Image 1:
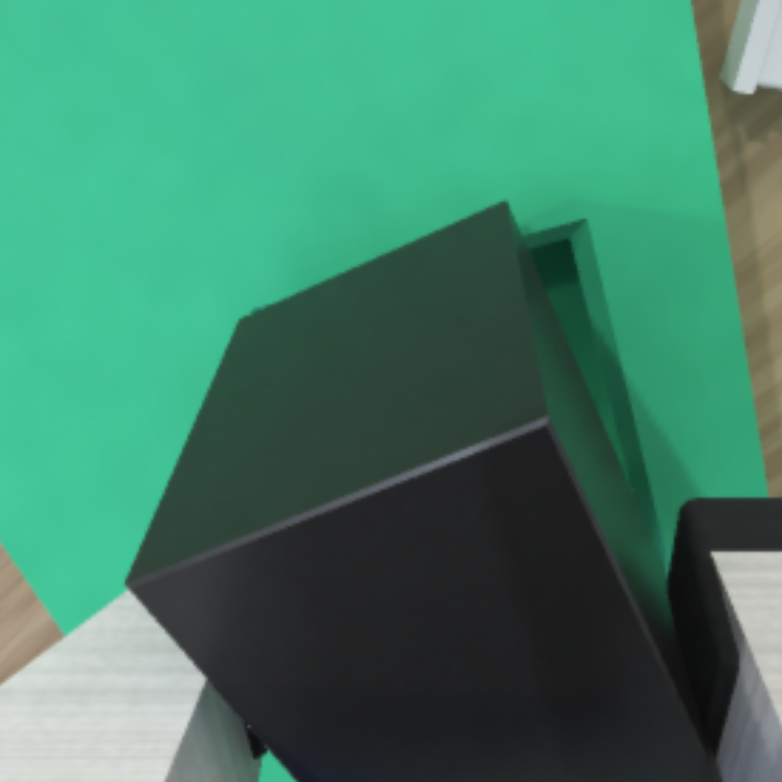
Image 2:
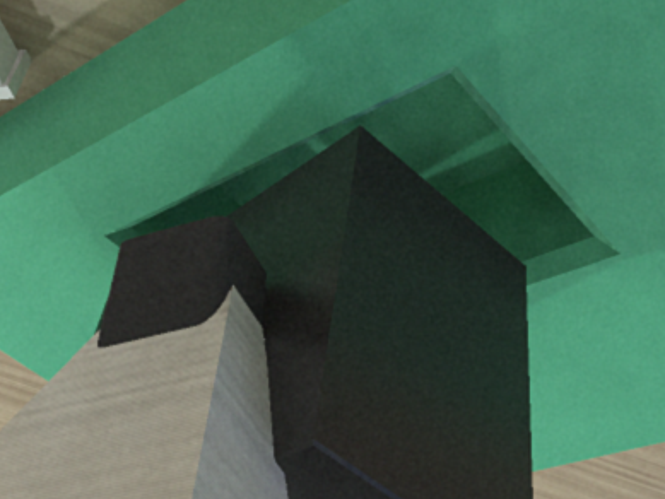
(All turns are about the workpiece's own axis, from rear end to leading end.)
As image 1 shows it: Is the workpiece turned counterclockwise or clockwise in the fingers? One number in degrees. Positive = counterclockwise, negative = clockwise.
24
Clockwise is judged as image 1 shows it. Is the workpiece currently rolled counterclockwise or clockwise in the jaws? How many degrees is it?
24° counterclockwise
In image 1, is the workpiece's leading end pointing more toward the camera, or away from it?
Away
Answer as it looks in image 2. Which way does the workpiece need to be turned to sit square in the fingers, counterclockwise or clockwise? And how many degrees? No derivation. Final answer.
24° clockwise
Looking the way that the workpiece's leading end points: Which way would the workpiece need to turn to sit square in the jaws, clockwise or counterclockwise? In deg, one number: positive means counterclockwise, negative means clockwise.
-24
